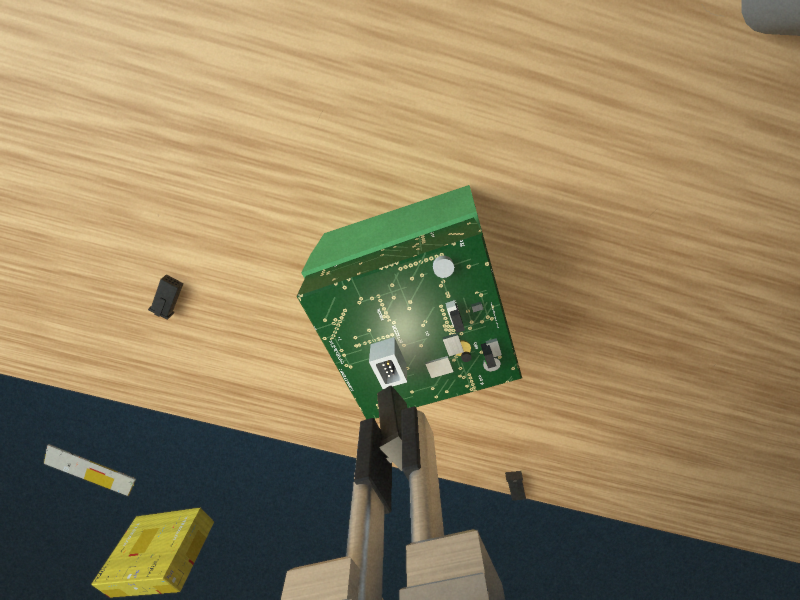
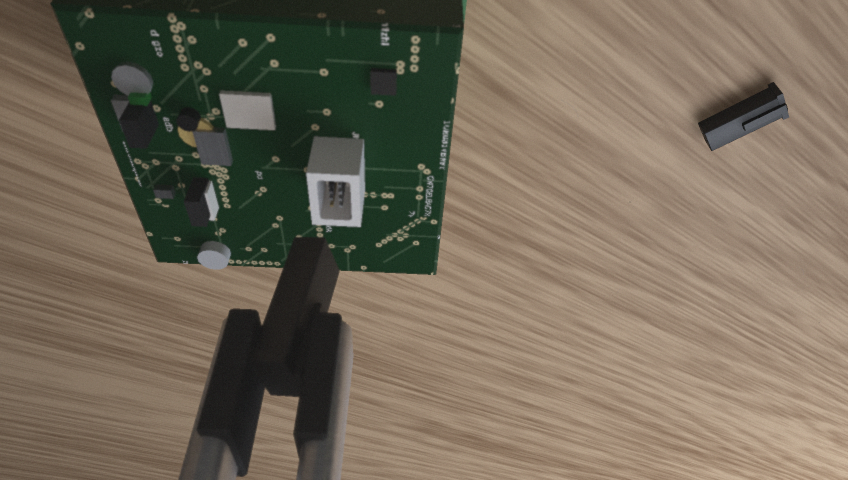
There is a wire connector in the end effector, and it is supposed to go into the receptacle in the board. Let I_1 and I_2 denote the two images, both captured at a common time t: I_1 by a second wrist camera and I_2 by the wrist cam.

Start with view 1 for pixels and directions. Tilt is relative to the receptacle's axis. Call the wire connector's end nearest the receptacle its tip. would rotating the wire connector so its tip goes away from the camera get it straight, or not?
no
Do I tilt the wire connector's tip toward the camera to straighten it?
Yes.
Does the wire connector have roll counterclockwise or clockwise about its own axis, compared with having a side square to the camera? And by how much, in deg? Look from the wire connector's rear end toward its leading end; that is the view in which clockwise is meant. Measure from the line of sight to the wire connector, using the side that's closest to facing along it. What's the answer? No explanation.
Counterclockwise, 27°
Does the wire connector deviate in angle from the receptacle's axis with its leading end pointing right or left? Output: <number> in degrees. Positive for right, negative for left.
-6
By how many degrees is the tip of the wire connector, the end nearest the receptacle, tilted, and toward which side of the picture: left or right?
6° to the left
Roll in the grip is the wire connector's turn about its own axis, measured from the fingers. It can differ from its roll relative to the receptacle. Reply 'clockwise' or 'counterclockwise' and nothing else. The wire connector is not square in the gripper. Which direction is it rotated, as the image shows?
counterclockwise
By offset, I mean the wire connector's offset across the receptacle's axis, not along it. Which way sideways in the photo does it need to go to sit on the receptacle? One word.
left
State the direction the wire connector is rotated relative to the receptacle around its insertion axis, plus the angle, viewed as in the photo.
counterclockwise, 12°
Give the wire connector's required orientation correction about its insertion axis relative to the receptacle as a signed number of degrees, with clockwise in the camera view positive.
12°
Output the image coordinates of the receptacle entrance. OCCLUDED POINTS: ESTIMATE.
(388, 372)
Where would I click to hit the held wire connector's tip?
(392, 398)
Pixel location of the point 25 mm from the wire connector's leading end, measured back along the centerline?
(399, 448)
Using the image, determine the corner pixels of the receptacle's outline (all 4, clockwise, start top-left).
(375, 364), (391, 359), (401, 380), (385, 384)
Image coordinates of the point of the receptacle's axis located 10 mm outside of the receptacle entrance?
(387, 389)
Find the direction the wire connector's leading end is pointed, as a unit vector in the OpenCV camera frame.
[-0.11, -0.40, 0.91]
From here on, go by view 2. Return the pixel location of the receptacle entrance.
(334, 201)
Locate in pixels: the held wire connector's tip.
(317, 254)
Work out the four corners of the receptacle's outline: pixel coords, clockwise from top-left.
(316, 180), (350, 182), (352, 220), (320, 219)
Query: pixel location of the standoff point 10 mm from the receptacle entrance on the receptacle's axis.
(329, 235)
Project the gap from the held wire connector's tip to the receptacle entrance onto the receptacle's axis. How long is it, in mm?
15.3 mm
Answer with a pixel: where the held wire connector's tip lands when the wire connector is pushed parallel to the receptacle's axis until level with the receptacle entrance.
(327, 200)
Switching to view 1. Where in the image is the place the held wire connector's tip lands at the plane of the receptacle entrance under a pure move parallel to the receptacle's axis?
(392, 371)
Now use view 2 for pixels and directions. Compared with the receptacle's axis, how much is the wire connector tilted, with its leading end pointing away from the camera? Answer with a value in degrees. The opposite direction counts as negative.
-4
